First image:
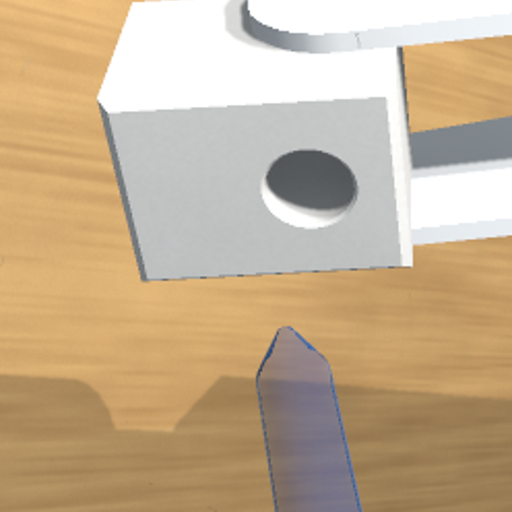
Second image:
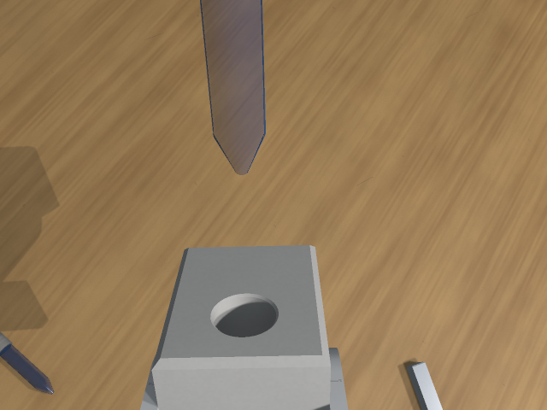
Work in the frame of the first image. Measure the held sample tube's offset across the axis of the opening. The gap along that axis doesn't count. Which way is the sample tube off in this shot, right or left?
It's off to the left.

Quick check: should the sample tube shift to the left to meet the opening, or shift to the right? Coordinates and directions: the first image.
It should shift to the right.

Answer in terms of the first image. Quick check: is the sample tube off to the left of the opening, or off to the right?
It's off to the left.

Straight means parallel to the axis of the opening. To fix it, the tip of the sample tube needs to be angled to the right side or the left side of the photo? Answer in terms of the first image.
It needs to be angled to the right side.

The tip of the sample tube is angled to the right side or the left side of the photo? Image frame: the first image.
It is angled to the left side.

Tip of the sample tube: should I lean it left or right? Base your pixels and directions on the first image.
Right.

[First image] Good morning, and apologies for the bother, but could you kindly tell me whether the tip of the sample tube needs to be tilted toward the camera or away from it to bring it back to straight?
Toward

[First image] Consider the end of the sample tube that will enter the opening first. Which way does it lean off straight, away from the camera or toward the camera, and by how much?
Away from the camera, 3°

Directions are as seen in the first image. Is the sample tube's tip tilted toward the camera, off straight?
No.

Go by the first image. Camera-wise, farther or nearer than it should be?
Nearer

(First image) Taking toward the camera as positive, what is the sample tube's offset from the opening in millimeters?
0.7 mm
